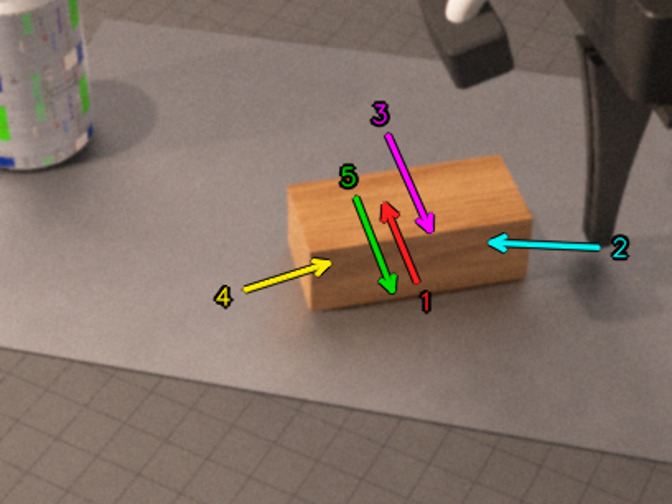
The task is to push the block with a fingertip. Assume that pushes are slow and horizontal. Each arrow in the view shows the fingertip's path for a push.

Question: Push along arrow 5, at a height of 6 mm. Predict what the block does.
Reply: It slides, and turns counterclockwise by about 45° (seen from above).

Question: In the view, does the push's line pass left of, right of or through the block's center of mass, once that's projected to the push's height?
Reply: Left of it

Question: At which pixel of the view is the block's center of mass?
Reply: [407, 231]

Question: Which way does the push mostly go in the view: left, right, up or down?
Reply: down
